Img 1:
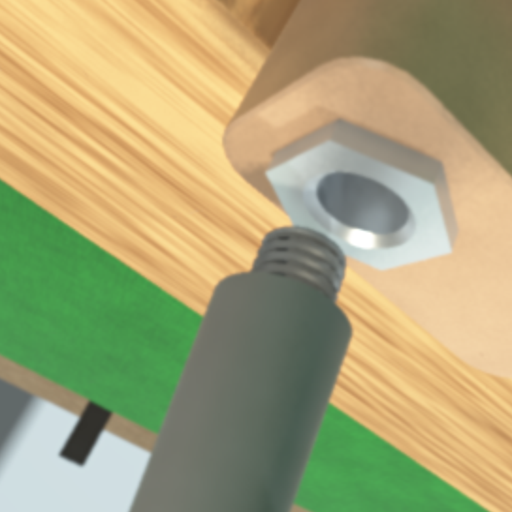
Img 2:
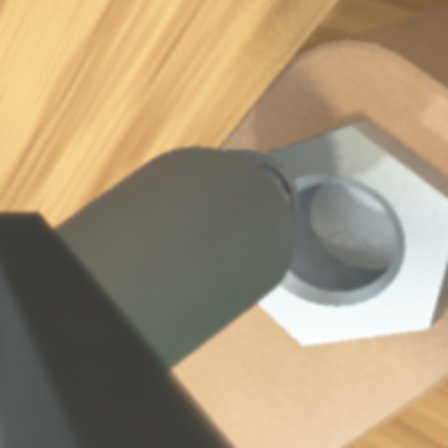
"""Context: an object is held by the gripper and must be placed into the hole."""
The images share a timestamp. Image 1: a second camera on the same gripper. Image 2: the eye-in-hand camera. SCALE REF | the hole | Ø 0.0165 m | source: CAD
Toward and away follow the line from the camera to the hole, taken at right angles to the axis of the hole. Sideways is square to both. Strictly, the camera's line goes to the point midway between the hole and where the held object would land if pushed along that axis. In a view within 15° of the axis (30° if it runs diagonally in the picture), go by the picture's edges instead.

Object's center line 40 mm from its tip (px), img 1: (226, 465)
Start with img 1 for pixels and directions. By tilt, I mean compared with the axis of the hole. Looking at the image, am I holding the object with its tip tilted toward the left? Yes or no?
Yes
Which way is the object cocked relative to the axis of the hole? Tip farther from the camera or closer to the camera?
Farther
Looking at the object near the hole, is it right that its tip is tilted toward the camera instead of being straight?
No
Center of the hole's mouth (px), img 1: (358, 212)
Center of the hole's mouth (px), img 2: (325, 241)
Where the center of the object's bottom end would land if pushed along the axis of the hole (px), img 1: (316, 227)
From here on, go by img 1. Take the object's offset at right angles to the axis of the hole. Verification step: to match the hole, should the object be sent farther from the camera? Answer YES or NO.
NO
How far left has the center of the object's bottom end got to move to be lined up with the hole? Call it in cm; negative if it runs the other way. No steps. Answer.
-0.55
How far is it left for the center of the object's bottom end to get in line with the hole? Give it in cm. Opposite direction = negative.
-0.55
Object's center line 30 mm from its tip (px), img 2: (142, 274)
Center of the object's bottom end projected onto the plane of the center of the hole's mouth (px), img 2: (263, 190)
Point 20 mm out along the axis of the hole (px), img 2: (254, 281)
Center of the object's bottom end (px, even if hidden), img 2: (243, 199)
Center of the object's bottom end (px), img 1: (305, 252)
